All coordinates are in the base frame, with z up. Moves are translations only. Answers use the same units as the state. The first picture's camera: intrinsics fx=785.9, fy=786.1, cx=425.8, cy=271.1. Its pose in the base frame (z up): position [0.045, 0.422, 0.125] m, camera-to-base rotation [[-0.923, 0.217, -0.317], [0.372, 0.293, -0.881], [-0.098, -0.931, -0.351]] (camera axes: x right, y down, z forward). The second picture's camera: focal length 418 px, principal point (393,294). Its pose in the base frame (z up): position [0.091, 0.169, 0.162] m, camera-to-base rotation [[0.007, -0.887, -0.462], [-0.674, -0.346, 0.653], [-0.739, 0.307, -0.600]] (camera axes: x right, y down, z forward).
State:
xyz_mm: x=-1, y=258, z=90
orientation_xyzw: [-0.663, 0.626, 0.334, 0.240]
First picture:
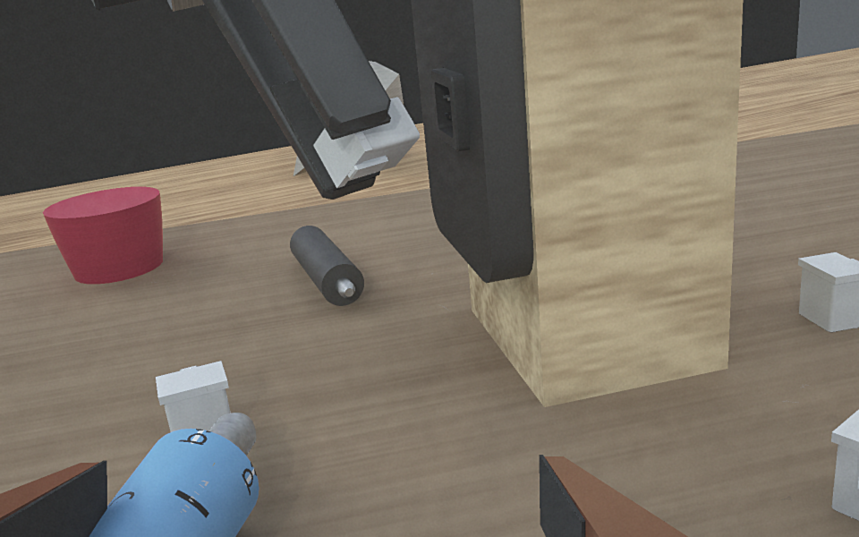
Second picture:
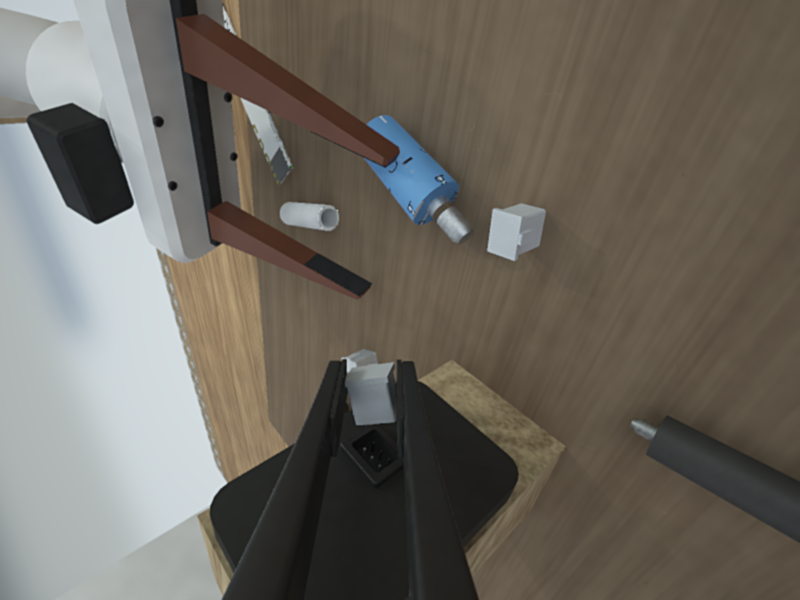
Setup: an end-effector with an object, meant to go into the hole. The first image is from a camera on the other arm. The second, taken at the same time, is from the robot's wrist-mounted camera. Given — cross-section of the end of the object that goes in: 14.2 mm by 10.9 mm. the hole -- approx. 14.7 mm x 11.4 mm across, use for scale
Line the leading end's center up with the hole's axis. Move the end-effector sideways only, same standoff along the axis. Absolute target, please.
x=-2, y=254, z=93
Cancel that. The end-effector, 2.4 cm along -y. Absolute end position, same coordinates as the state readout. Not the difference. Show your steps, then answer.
Now at x=-1, y=258, z=90
Move by x=0, y=-24, z=0
x: -1 + 0 = -1
y: 258 - 24 = 234
z: 90 + 0 = 90
Answer: x=-1, y=234, z=90
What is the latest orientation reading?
[-0.663, 0.626, 0.334, 0.240]
